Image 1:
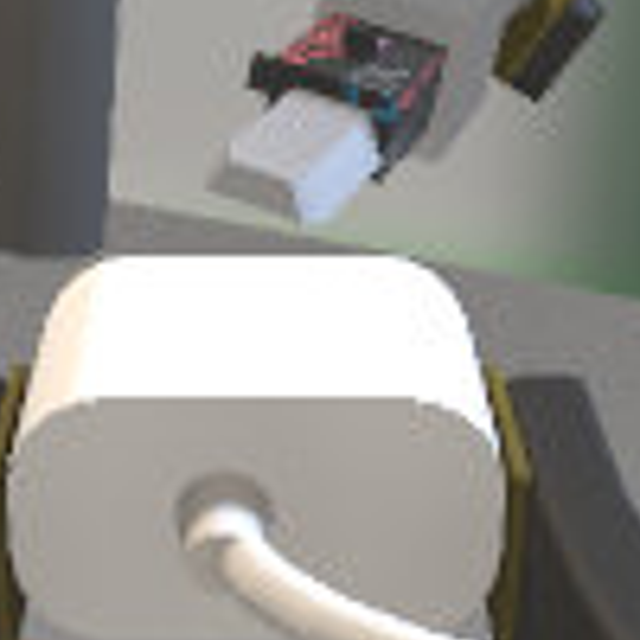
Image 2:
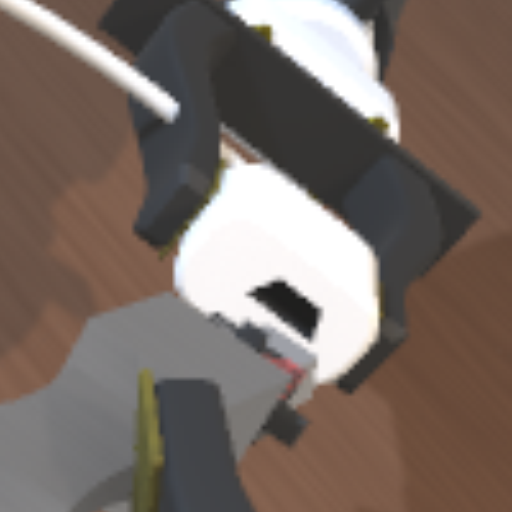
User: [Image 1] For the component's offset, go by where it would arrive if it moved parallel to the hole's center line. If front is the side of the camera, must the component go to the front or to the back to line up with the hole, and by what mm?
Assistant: To the back, 3.7 mm.
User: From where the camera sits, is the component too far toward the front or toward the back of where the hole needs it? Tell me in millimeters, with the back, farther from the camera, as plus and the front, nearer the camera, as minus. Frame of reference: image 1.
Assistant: -3.7 mm
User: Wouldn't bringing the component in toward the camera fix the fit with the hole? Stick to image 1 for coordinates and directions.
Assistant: No
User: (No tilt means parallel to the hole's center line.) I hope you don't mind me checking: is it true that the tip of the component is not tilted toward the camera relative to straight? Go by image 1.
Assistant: Yes
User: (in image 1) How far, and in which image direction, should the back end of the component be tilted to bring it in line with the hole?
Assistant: 23° to the left
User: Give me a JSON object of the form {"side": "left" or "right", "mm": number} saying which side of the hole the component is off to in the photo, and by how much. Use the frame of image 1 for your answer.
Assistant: {"side": "right", "mm": 2.1}
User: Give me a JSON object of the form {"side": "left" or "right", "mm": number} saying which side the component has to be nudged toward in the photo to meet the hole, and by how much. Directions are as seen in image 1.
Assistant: {"side": "left", "mm": 2.1}
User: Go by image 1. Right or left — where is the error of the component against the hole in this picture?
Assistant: Right
